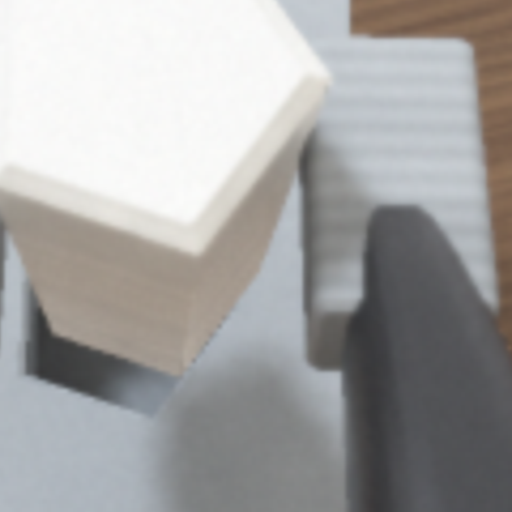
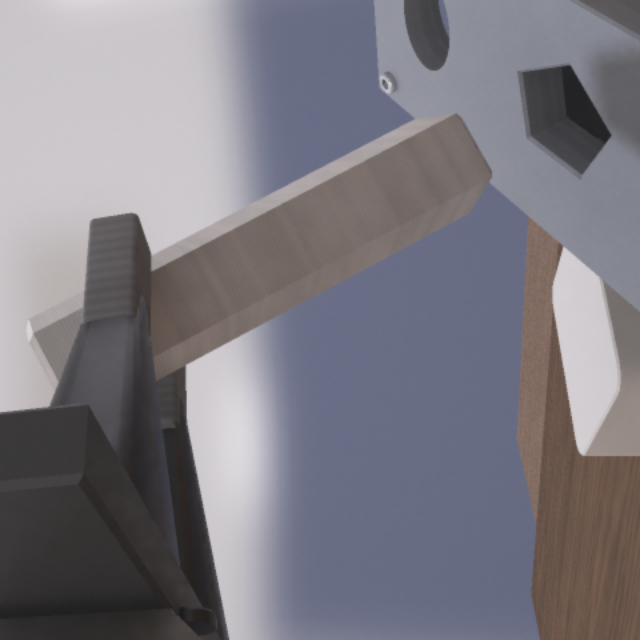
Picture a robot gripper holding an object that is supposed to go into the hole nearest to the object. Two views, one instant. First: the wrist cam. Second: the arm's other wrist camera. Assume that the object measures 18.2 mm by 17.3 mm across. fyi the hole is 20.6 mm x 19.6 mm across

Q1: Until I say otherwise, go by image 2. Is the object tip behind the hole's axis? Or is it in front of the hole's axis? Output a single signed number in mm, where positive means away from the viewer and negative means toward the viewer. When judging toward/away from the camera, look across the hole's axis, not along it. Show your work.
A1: Leading end at (457, 156), hole at (559, 118)
Gap along the axis ≈ 19.9 mm
Pushed straight in, it lands at (562, 100)
Its miss has a component of 11.8 px toward the viewer
Scale that way ≈ 3.73 px/mm
Offset = 11.8 / 3.73 = 3.2 mm
Answer: -3.2
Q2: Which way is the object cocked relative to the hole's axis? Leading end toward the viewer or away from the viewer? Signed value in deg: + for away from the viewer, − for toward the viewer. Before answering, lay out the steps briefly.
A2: If it were straight, the object would be seen about 64° from end-on
It's seen about 60° from end-on
Its back end leans 64 - 60 = 4° toward the viewer, so its leading end points away from the viewer
Answer: 4
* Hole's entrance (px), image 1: (118, 307)
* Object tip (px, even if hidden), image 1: (147, 271)
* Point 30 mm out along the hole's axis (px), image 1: (89, 248)
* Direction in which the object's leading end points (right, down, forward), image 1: [-0.01, 0.20, 0.98]
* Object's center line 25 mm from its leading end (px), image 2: (326, 225)
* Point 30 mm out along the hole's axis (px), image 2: (404, 202)
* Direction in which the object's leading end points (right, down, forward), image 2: [0.88, -0.46, 0.10]
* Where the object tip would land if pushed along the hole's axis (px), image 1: (160, 308)
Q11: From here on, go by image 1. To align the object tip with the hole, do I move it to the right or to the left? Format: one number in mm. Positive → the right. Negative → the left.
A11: -4.0
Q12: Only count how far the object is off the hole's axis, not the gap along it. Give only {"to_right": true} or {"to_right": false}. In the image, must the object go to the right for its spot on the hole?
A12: {"to_right": false}
